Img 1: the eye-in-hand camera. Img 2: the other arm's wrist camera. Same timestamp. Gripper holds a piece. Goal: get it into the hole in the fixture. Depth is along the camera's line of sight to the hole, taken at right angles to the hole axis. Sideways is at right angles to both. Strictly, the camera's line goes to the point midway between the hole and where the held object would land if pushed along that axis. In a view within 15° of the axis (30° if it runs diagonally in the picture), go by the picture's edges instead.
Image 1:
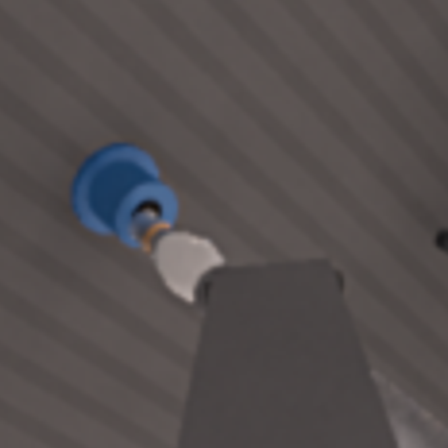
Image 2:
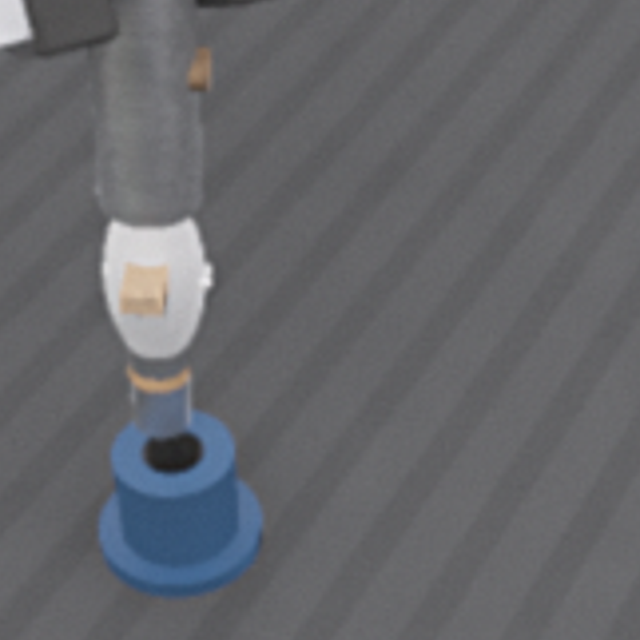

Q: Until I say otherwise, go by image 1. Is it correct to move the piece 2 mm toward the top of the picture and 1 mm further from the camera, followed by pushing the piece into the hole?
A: Not yet. Tilt the piece's tail end 4° further from the camera, pivoting on its tip. Then make that move, and slide it straight in.
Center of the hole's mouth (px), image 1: [146, 215]
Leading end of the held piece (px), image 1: [143, 225]
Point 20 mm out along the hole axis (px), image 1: [216, 273]
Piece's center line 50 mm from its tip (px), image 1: [326, 383]
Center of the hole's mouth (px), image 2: [173, 451]
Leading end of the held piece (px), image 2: [162, 420]
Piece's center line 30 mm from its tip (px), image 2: [146, 127]
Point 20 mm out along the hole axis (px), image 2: [154, 277]
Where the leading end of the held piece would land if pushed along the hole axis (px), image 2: [164, 438]
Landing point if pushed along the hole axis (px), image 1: [136, 220]
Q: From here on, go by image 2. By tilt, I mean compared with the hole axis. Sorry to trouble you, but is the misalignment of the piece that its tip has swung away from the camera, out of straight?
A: No
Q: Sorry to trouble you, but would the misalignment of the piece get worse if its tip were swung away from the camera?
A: No
